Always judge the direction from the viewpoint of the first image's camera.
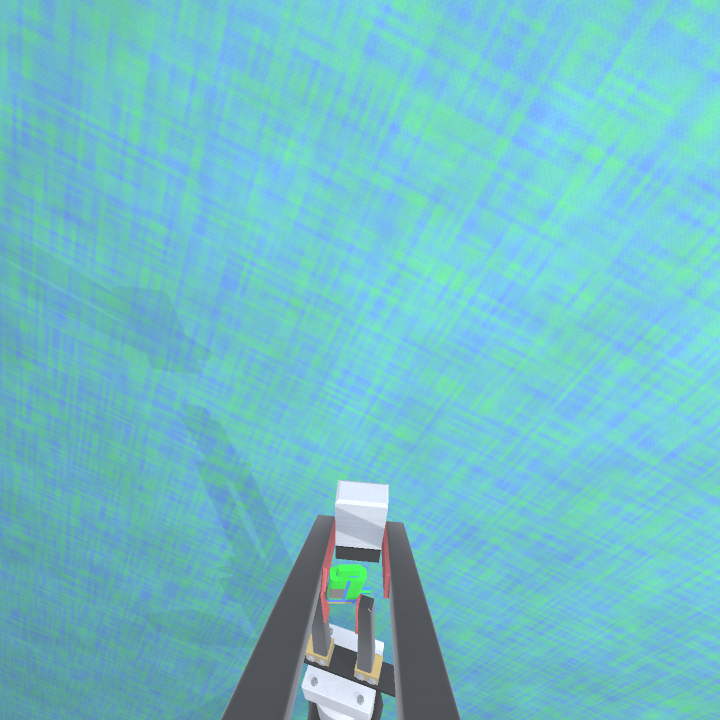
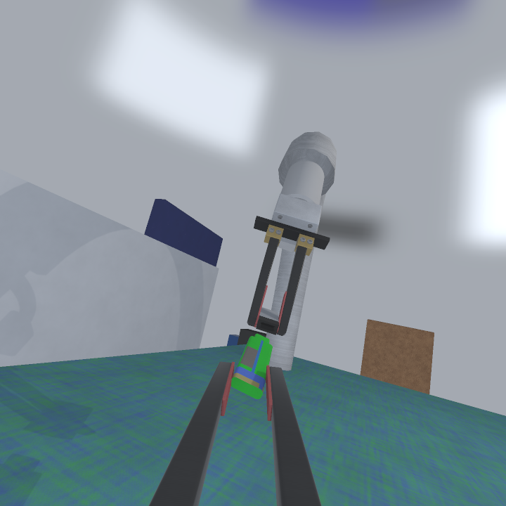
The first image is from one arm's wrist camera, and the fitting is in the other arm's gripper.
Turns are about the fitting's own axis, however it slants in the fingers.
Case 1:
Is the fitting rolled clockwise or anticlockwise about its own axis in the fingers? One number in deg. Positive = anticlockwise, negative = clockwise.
17.5
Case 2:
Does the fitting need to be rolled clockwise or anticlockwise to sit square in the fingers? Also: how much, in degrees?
17.5° clockwise
